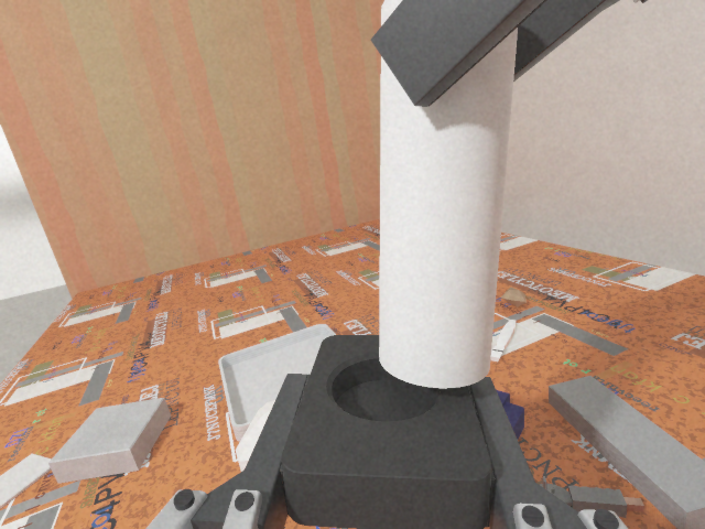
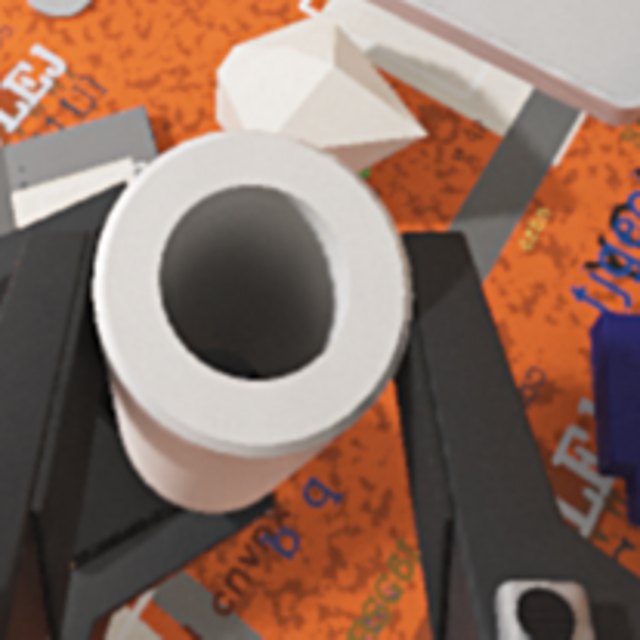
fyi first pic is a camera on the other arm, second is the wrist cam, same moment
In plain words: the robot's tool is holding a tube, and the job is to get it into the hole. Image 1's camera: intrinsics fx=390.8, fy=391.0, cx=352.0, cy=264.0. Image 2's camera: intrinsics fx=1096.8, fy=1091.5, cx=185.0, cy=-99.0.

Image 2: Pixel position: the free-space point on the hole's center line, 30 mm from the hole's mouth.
[160, 308]

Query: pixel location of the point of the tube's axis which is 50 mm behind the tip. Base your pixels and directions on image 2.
[227, 360]

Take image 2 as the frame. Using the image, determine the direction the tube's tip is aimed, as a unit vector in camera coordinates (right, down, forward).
[-0.02, 0.53, 0.85]

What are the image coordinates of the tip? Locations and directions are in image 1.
[433, 358]

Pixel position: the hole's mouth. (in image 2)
[168, 340]

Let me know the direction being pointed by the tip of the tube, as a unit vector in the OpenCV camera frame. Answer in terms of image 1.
[0.01, 0.97, 0.24]

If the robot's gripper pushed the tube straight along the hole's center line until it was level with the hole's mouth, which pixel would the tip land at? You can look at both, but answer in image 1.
[432, 378]

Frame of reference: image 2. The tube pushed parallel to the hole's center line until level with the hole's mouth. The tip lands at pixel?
[213, 411]

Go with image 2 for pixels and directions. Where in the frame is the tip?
[212, 406]

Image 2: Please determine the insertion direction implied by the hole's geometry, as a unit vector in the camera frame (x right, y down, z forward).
[0.03, 0.53, 0.85]

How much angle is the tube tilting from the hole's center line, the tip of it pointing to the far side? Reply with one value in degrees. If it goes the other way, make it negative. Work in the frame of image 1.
-3

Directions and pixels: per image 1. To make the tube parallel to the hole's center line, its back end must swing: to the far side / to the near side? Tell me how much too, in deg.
near side, 3°

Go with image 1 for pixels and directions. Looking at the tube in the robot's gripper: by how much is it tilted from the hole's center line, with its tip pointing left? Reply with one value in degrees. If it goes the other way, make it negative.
1

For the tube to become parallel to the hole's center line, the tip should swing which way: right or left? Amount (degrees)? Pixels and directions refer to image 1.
right, 1°

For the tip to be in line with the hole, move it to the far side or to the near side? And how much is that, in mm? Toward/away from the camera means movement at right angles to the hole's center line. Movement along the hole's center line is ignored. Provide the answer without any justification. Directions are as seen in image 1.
near side, 2.9 mm

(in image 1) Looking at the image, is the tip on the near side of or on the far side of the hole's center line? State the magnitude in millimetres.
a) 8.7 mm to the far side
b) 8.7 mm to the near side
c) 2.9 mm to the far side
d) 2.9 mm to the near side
c

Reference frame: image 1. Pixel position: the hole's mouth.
[384, 381]

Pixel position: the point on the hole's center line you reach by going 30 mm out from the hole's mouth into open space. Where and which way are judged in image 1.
[382, 297]

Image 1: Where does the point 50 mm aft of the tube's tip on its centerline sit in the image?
[439, 204]

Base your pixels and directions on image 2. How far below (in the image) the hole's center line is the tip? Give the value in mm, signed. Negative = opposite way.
13.3

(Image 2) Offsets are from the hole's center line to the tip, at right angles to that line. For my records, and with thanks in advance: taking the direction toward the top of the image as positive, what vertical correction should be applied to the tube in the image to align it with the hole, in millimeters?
+13.3 mm

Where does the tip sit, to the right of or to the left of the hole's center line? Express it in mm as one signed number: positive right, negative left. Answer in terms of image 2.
8.9
